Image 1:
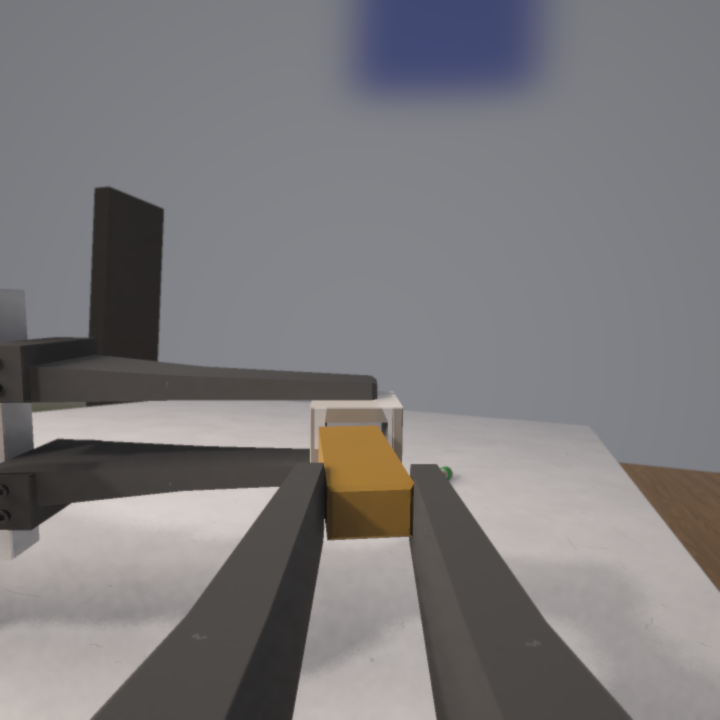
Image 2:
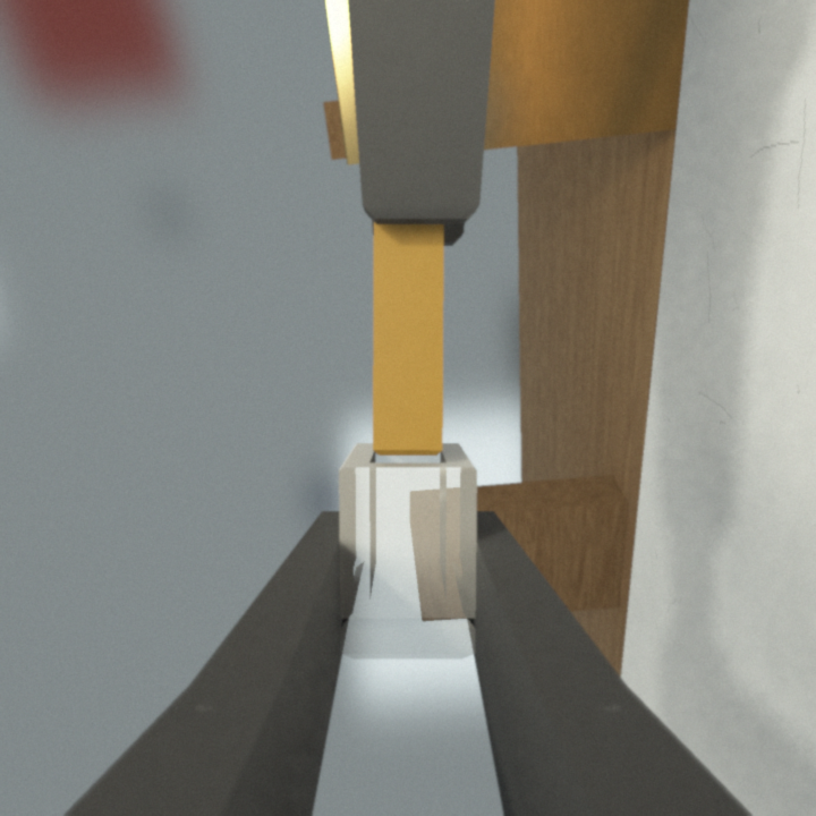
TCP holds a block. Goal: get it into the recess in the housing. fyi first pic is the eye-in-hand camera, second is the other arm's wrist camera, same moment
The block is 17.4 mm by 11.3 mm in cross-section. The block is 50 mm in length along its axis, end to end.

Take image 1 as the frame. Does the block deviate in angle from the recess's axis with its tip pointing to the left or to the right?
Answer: left
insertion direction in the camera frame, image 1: [-0.04, -0.10, 0.99]
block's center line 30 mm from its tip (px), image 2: (408, 281)
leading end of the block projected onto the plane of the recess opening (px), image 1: (347, 443)

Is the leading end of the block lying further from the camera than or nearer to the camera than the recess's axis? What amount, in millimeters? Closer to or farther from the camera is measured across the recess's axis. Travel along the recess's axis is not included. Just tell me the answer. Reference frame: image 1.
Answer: nearer, 0.3 mm
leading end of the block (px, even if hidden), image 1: (347, 443)

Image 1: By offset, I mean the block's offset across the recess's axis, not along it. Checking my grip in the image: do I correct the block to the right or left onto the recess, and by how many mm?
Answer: Right, 2.5 mm

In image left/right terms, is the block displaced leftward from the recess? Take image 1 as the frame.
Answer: Yes
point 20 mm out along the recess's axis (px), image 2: (407, 342)
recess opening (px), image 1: (356, 443)

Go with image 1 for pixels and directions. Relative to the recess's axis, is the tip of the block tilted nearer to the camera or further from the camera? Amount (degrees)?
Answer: nearer, 1 deg
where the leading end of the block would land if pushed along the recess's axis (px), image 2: (407, 456)
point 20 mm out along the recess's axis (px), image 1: (358, 464)
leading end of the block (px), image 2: (407, 451)
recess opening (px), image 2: (407, 453)
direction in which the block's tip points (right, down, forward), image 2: [0.00, 1.00, 0.00]
